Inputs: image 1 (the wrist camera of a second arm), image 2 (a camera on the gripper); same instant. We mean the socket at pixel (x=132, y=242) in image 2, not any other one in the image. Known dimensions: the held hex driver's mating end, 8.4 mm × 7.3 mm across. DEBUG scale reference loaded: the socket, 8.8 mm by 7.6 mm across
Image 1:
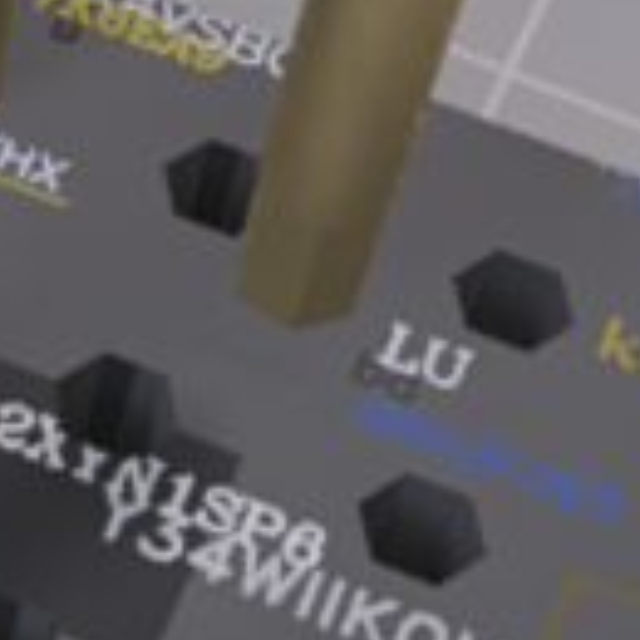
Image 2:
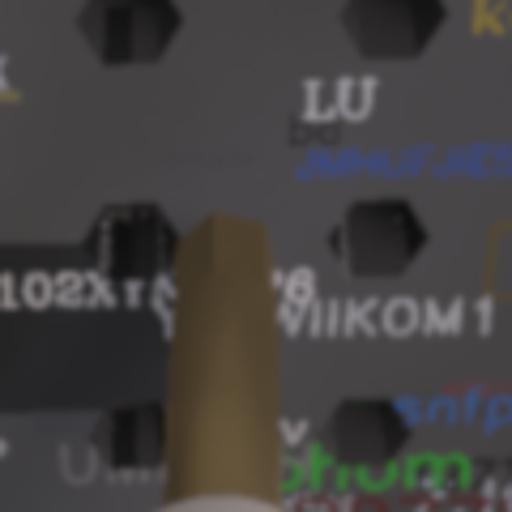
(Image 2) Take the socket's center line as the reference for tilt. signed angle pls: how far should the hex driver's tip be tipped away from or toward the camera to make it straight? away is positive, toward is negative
-2°
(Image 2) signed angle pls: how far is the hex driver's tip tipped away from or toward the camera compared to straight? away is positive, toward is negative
+2°
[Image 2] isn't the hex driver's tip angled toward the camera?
no
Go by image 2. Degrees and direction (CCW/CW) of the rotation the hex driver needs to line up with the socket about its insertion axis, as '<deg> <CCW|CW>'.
16 CCW
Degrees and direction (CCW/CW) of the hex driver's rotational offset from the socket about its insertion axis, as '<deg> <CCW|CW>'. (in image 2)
16 CW
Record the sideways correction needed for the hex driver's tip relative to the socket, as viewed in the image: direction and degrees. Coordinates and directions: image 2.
Left, 2°
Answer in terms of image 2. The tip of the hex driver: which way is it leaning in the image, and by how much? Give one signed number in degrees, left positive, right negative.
-2°
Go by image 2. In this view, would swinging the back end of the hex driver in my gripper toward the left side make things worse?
Yes
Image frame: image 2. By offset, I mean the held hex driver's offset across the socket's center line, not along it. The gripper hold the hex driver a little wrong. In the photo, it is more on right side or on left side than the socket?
Right side
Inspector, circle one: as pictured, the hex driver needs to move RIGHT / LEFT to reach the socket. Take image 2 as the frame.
Left
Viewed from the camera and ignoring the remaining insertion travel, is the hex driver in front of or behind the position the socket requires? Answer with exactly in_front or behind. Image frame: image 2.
in_front
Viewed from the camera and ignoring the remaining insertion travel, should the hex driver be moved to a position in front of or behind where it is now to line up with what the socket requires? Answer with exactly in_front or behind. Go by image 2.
behind
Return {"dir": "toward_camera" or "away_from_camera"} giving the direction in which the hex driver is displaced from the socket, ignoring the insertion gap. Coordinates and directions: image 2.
{"dir": "toward_camera"}
